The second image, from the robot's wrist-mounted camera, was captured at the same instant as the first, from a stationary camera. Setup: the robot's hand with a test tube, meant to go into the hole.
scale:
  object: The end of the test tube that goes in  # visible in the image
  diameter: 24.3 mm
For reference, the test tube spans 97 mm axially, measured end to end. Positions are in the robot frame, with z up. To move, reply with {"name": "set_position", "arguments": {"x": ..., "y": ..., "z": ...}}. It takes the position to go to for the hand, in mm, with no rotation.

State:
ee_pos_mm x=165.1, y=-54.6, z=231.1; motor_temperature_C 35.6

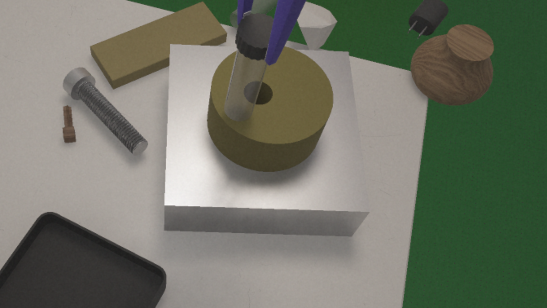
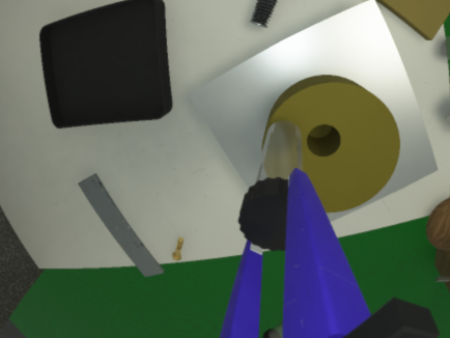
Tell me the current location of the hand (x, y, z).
x=165.1, y=-54.6, z=231.1
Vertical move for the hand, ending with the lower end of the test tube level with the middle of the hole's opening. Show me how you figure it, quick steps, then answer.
Now at x=165.1, y=-54.6, z=231.1
Move by x=0.0, y=0.0, z=-6.5
x: 165.1 + 0.0 = 165.1
y: -54.6 + 0.0 = -54.6
z: 231.1 - 6.5 = 224.6
Answer: {"name": "set_position", "arguments": {"x": 165.1, "y": -54.6, "z": 224.6}}
